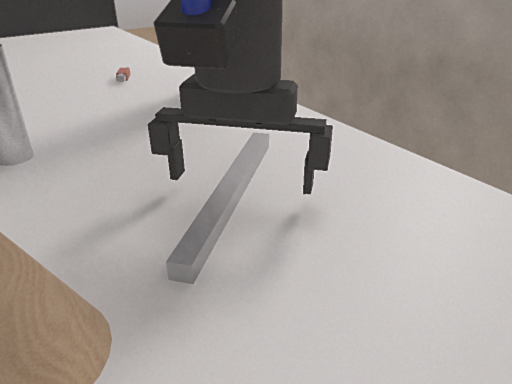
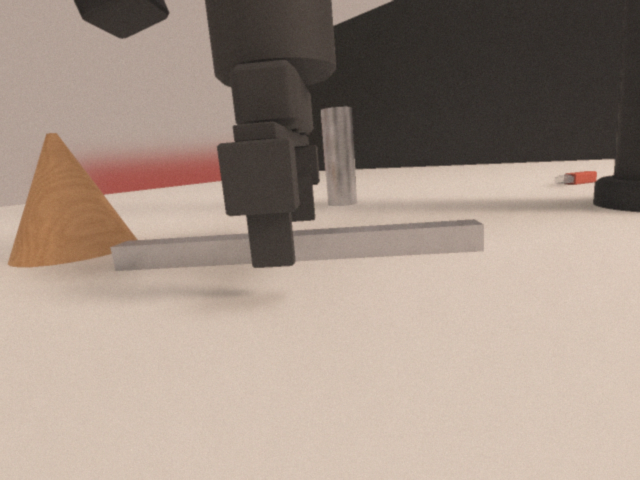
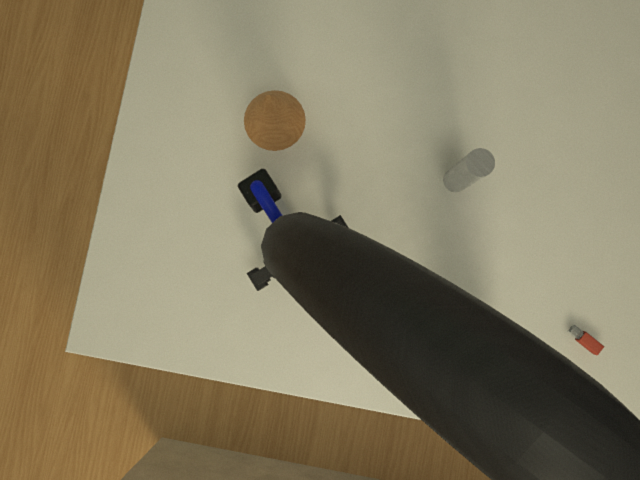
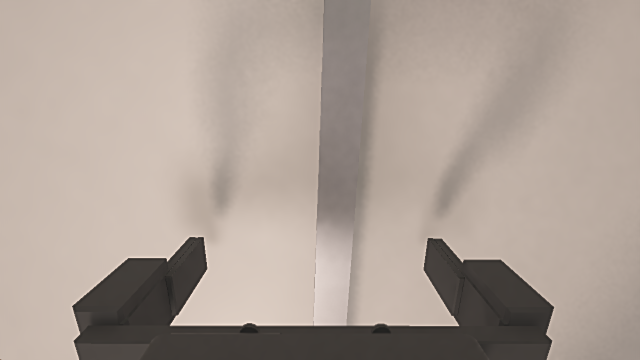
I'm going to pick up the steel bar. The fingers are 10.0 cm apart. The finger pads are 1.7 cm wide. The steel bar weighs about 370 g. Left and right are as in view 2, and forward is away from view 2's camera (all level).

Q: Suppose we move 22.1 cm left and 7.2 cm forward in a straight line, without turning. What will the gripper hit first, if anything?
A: The cone
